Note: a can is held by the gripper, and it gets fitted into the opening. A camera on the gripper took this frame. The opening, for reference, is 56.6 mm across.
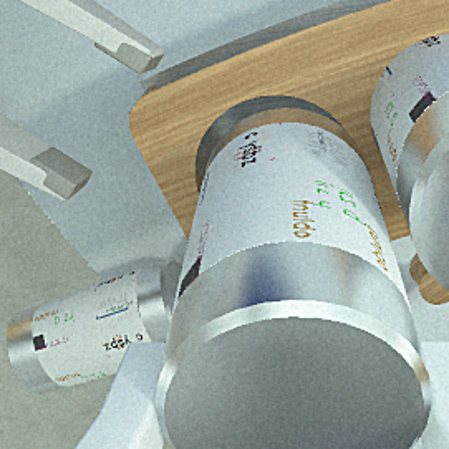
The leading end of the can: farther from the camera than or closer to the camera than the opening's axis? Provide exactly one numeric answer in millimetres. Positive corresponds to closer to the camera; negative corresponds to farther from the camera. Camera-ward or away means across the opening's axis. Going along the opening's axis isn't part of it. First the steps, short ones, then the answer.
Leading end at [286, 182], opening at [276, 173]
Gap along the axis ≈ 4.1 mm
Pushed straight in, it lands at [286, 178]
Its miss has a component of 4.5 px farther from the camera
Scale that way ≈ 2.64 px/mm
Offset = 4.5 / 2.64 = 1.7 mm
Answer: -1.7
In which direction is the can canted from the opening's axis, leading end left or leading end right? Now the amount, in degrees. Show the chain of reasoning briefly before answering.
Leading end at [286, 182]
50 mm back along its center line: [289, 258]
If it were straight, that would be at [285, 256]
The difference has a component of 3.4 px right
At about 3.68 px/mm, that's 3.4 / 3.68 = 0.9 mm
Its rear end leans asin(0.9 / 50) = 1° that way, so its leading end points left
Answer: left, 1°
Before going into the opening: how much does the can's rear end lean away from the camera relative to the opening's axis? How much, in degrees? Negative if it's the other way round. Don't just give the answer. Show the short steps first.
If it were straight, the can would be seen about 23° from end-on
It's seen about 24° from end-on
Its rear end leans 24 - 23 = 1° farther from the camera, so its leading end points closer to the camera
Answer: 1
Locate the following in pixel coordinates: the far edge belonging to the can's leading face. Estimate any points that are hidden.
[284, 247]
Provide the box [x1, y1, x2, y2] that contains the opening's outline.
[194, 95, 358, 244]
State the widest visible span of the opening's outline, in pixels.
164 px
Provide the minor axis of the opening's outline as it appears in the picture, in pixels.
148 px
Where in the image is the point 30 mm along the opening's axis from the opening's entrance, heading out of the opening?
[274, 211]
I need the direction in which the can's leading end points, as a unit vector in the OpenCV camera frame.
[-0.02, -0.64, 0.77]
